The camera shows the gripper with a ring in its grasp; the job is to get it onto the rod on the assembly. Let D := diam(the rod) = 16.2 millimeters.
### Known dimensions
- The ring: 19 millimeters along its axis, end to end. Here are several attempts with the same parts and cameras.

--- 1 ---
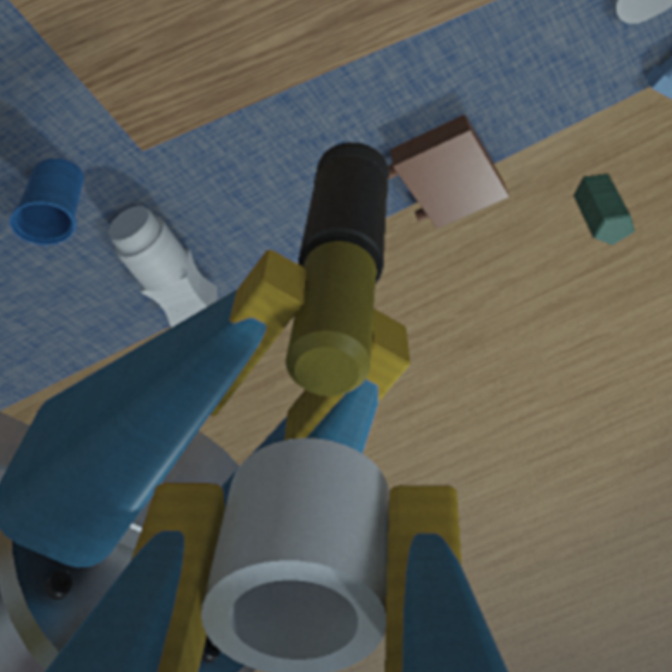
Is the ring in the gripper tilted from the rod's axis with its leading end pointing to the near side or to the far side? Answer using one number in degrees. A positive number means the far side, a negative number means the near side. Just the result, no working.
0

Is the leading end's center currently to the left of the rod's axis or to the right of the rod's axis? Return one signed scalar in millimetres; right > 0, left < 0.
0

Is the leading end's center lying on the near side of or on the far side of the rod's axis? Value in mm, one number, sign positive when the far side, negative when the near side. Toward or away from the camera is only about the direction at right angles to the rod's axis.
0

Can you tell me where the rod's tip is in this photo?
[326, 372]

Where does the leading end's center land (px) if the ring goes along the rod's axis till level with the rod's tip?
[326, 372]

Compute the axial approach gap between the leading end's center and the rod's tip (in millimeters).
25

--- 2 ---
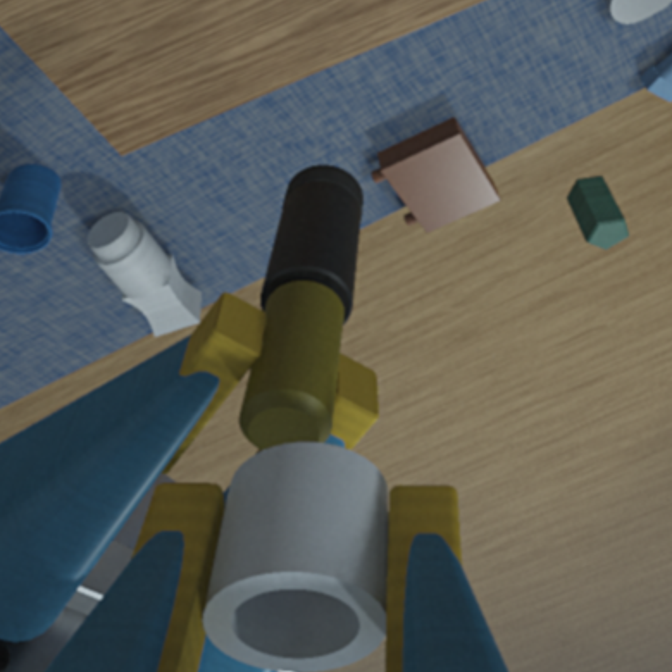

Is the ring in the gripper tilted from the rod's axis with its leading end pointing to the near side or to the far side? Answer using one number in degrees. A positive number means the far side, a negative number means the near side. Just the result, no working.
-3

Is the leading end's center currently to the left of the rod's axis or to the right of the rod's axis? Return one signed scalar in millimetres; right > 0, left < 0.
6

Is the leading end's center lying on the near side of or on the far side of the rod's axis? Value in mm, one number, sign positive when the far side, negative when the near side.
-1

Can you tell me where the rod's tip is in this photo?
[283, 433]

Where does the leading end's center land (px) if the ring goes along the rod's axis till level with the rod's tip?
[317, 432]

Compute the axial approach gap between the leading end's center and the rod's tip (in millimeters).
11

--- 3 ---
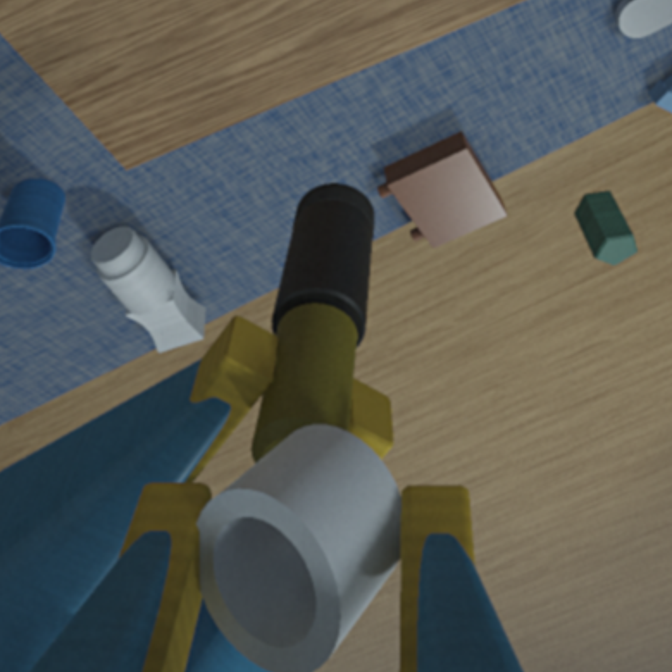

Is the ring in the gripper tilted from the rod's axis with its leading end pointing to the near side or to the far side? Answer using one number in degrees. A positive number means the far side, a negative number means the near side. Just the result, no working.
16

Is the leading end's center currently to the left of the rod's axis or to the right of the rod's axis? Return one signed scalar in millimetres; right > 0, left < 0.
7

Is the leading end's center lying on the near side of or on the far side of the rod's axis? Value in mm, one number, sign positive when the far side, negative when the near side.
-1

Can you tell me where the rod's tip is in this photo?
[297, 462]

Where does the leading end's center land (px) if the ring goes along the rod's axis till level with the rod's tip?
[341, 462]

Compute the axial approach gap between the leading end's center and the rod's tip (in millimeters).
7

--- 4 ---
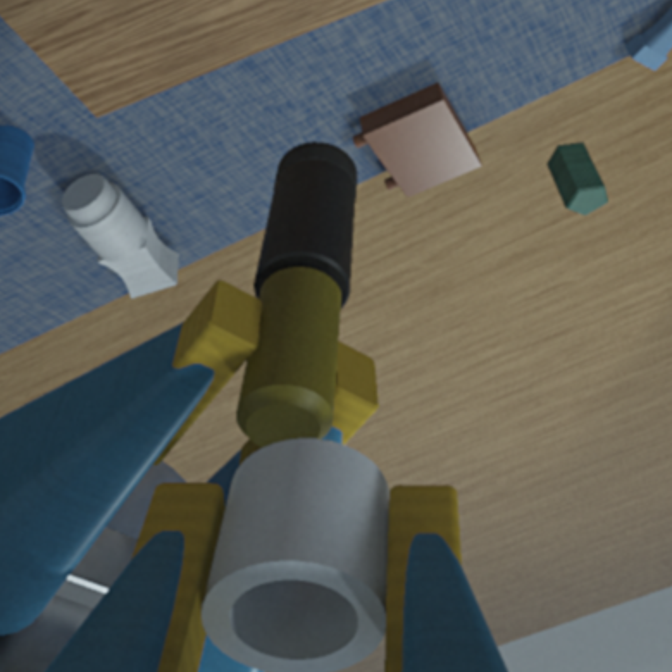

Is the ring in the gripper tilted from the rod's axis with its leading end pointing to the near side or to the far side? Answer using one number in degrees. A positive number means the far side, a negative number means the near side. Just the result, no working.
4

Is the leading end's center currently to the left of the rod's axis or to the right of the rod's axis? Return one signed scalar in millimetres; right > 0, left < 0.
6

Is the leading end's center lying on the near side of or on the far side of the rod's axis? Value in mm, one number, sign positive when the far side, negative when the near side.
4

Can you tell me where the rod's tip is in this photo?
[283, 428]

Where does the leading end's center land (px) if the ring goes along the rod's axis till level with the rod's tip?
[315, 444]

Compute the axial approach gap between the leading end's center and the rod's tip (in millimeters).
8

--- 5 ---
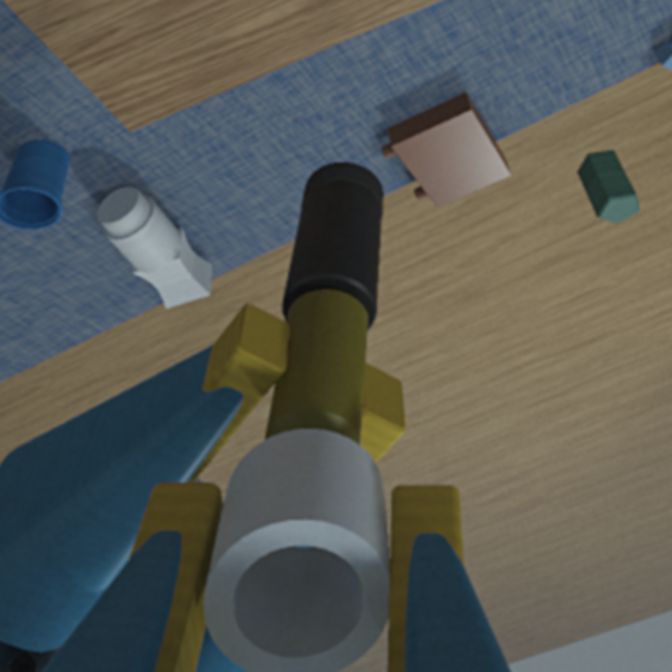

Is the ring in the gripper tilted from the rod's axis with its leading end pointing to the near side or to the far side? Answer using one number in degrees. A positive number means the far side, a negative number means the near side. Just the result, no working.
18

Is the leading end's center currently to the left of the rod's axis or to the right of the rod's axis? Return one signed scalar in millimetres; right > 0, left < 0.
0

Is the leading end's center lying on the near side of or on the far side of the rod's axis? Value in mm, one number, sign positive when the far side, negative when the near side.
0

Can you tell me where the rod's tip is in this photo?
[311, 452]

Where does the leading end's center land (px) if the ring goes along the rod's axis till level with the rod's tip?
[311, 453]

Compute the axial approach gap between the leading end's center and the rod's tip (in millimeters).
8

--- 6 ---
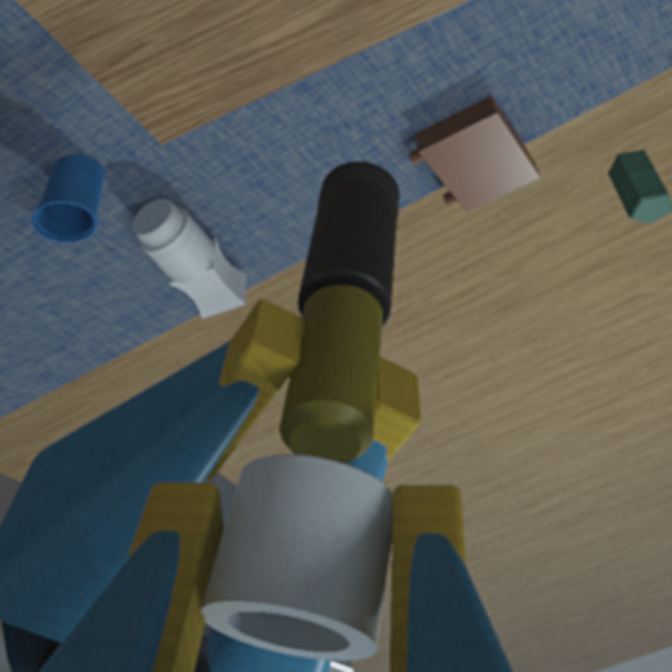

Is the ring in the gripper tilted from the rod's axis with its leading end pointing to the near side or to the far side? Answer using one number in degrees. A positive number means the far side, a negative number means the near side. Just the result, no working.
-14

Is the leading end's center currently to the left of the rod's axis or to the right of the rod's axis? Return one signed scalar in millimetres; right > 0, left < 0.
0

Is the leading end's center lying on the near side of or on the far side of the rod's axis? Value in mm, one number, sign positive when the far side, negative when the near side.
-2

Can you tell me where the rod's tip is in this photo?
[324, 443]

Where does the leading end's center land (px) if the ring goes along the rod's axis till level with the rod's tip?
[326, 437]

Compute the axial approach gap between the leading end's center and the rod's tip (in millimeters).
9

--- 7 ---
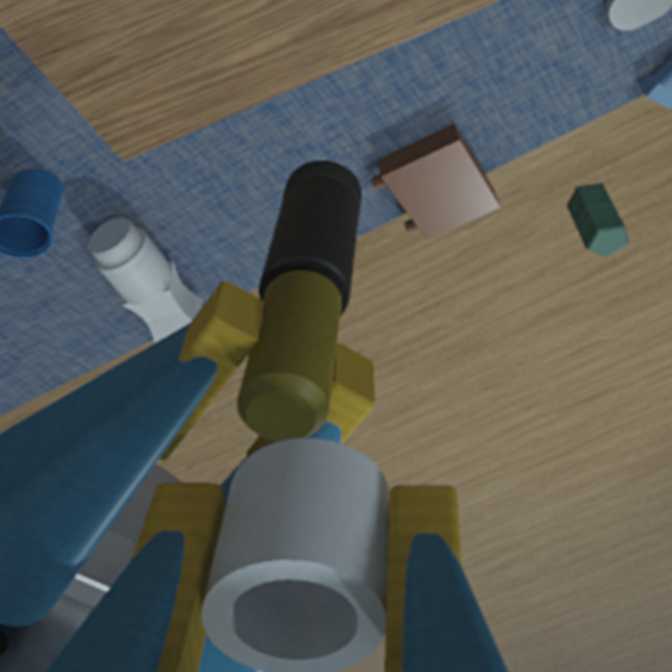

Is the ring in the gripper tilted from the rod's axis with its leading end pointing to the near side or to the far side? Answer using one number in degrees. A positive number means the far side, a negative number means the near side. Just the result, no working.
0

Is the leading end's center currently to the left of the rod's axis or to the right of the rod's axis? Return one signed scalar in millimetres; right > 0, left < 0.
7

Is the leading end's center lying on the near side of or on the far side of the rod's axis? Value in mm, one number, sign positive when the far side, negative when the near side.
0

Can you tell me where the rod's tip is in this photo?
[280, 416]

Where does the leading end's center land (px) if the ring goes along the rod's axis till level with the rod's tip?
[320, 422]

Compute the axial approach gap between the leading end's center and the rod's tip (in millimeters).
13
